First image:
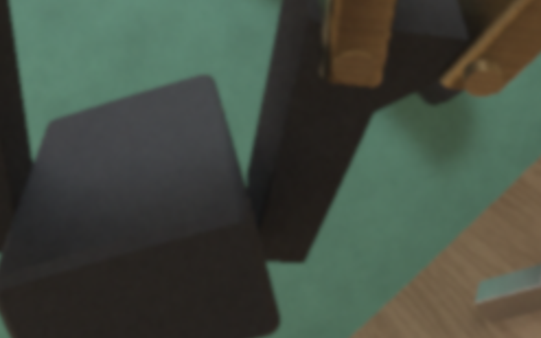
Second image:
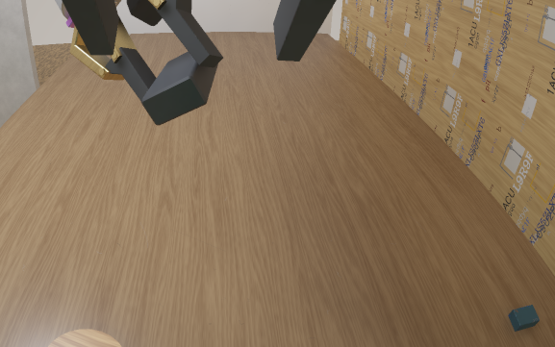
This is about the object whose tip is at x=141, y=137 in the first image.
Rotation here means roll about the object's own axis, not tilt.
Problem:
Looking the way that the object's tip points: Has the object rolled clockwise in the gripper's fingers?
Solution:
no

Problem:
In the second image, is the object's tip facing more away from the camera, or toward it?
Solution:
toward

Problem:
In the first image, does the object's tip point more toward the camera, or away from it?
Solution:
away
